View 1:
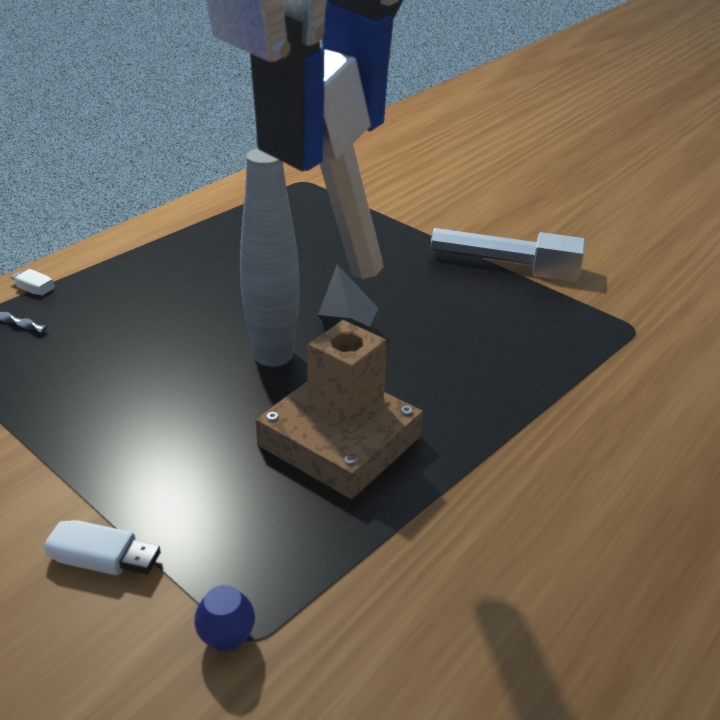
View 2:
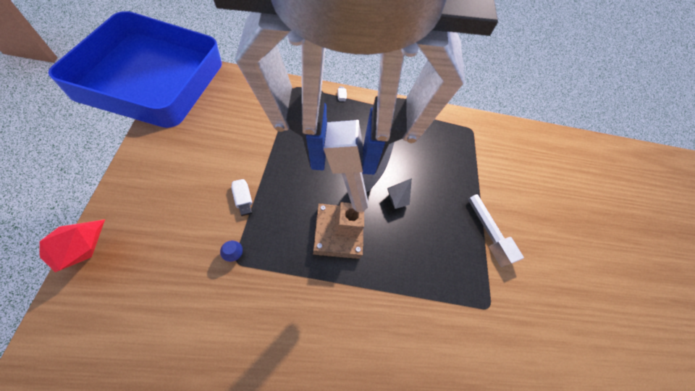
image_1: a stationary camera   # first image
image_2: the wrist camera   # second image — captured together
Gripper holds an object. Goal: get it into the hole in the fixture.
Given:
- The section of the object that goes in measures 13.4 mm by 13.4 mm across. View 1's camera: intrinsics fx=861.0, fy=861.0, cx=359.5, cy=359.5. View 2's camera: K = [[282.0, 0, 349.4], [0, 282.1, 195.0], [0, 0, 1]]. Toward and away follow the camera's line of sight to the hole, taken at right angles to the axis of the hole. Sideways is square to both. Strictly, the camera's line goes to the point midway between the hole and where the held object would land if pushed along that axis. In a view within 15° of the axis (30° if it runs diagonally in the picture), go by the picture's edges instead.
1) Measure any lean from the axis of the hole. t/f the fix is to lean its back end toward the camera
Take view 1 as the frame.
false
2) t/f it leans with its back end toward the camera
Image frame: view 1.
true
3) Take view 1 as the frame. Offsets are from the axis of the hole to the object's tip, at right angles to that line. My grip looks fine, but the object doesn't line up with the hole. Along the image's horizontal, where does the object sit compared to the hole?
To the right of it.
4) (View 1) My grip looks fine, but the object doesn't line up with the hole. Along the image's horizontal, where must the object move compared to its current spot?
To the left of it.
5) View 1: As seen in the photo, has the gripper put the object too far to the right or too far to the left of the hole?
It has put it too far to the right.
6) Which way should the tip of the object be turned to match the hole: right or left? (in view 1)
Left
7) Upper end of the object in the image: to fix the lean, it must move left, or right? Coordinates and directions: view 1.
right
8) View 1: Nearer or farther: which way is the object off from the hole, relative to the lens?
Nearer
